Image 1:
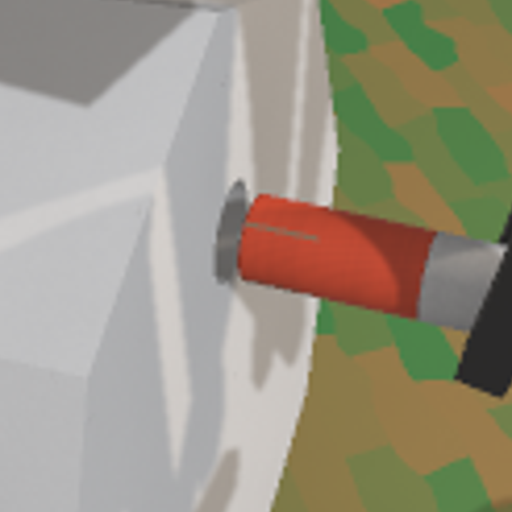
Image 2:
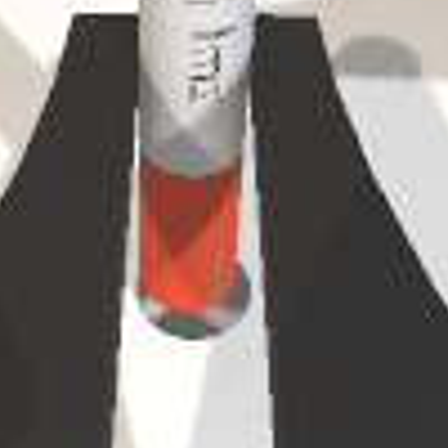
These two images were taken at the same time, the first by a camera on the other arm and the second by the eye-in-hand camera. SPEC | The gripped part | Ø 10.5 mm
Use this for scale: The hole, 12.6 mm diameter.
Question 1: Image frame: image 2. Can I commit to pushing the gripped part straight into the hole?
Yes. It's lined up and straight, so guide it straight in.
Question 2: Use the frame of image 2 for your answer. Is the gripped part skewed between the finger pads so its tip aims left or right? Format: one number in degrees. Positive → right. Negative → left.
-1.4
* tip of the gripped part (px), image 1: (250, 236)
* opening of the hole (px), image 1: (231, 232)
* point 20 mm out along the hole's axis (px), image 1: (399, 265)
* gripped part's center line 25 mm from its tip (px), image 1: (460, 283)
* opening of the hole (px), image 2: (193, 289)
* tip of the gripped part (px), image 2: (186, 272)
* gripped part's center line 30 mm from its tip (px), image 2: (194, 72)
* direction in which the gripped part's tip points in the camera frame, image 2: [0.00, 0.80, 0.60]
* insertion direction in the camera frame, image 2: [0.04, 0.80, 0.60]
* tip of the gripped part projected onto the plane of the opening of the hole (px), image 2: (186, 284)
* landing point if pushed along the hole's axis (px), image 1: (233, 233)
